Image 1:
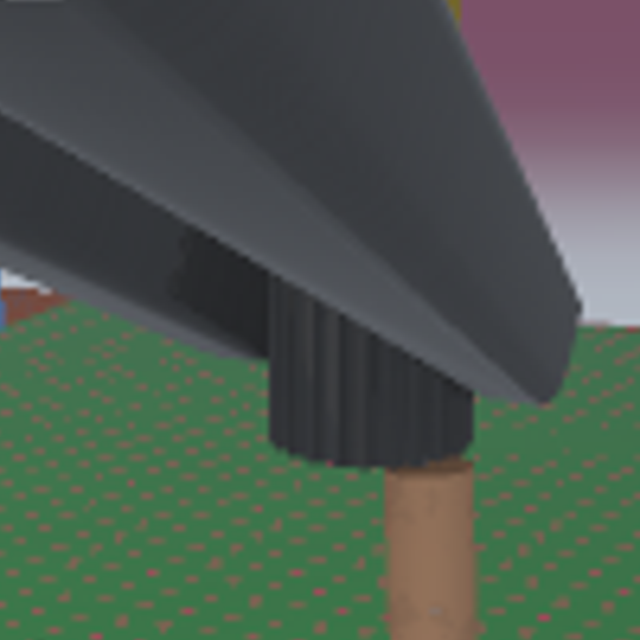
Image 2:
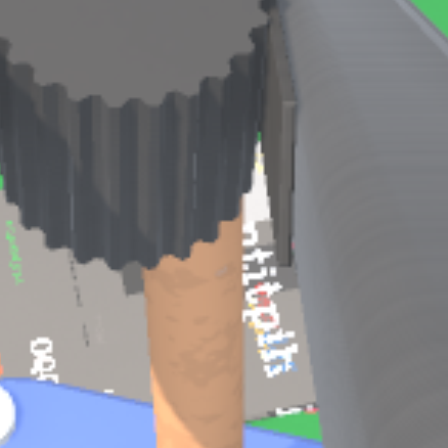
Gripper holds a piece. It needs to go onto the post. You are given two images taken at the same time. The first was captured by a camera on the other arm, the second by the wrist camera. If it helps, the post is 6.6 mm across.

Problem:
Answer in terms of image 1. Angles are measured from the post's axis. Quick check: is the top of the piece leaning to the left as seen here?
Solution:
No.

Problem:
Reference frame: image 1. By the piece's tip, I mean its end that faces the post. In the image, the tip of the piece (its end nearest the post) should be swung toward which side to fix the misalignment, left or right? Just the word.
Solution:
right
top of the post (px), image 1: [428, 465]
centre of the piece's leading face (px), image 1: [371, 439]
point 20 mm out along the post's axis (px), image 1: [422, 193]
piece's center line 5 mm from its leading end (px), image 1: [372, 373]
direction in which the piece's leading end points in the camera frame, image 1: [-0.03, 0.94, 0.33]
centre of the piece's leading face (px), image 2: [126, 157]
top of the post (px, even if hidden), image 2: [188, 145]
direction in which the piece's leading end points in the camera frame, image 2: [0.00, 0.64, 0.77]
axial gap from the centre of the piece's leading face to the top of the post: 2 mm
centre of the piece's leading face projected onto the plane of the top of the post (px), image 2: [128, 175]
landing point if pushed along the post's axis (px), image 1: [372, 466]

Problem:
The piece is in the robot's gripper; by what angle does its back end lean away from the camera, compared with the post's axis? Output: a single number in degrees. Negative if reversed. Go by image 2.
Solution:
0

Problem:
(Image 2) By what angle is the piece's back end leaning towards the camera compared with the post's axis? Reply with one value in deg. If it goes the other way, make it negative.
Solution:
0

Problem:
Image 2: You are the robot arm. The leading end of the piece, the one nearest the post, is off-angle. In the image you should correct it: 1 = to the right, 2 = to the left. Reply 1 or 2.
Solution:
1
